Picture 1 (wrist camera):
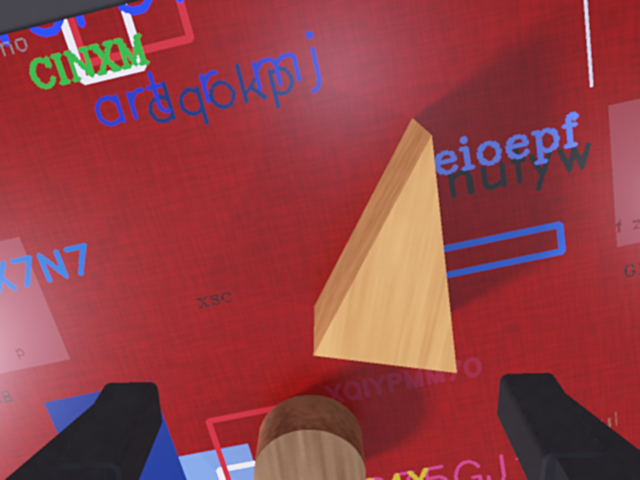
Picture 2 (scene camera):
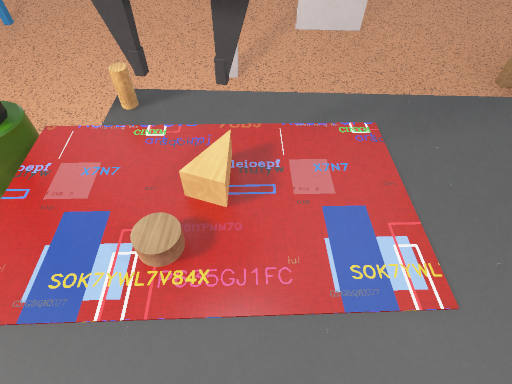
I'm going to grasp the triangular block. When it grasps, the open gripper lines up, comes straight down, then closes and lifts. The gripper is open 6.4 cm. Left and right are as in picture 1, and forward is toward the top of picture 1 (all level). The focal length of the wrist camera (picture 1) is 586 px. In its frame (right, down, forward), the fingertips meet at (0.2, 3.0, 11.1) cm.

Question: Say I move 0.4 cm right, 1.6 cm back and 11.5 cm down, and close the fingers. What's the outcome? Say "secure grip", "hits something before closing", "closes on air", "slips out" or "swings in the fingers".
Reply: hits something before closing
